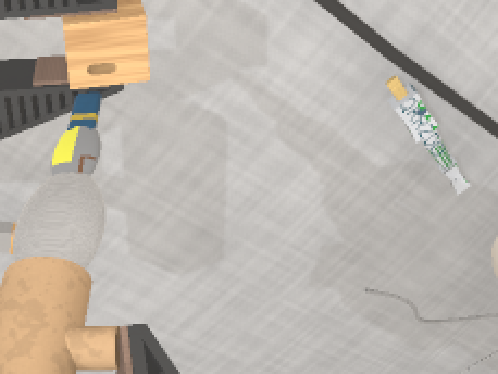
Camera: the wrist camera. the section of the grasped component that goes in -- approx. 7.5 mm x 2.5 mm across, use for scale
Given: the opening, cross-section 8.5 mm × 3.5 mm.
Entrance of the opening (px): (101,68)
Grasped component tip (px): (88,96)
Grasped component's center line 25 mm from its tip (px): (76,151)
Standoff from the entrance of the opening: 10.6 mm
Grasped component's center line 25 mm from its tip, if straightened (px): (94,145)
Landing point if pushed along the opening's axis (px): (86,78)
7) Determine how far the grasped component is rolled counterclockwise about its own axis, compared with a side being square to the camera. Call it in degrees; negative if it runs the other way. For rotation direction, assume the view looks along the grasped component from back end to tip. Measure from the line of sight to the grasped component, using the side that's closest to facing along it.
20
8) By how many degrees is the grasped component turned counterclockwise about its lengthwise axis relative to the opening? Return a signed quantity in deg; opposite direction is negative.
5
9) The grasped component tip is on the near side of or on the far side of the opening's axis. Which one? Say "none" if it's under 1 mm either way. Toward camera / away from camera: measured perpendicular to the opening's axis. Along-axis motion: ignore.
Far side
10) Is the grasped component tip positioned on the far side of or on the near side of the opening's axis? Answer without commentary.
Far side
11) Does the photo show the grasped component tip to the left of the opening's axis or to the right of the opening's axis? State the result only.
Left
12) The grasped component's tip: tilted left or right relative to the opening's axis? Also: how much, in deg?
11 degrees right
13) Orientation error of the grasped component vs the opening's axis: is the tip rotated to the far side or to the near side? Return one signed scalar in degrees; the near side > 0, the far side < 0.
3
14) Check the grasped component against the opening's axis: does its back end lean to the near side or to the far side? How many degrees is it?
3 degrees to the far side
